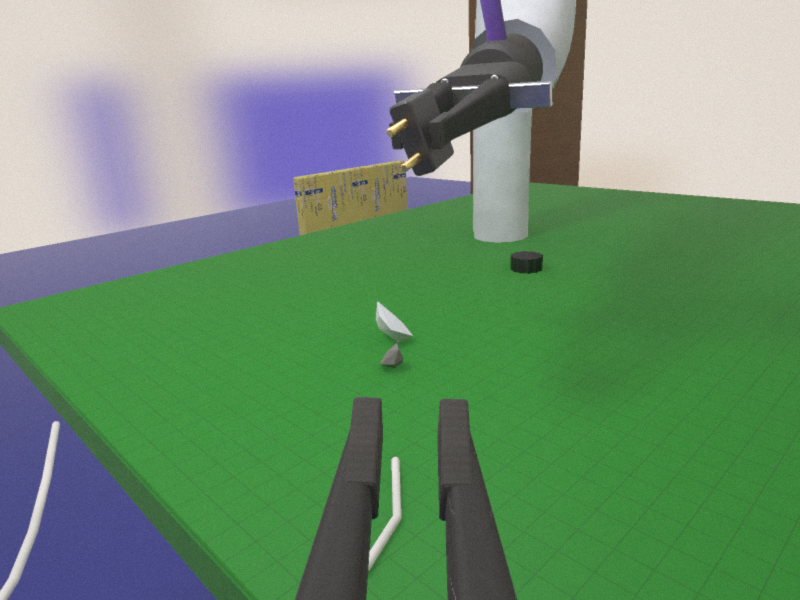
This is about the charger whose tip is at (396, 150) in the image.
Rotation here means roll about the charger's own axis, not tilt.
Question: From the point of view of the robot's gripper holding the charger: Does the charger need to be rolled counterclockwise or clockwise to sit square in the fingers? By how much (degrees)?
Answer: Counterclockwise, 16°

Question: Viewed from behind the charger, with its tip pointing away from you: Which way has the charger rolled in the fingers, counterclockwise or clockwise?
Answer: Clockwise

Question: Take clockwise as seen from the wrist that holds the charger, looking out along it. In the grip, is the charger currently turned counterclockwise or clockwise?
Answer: Clockwise

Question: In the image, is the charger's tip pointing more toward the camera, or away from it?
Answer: Toward
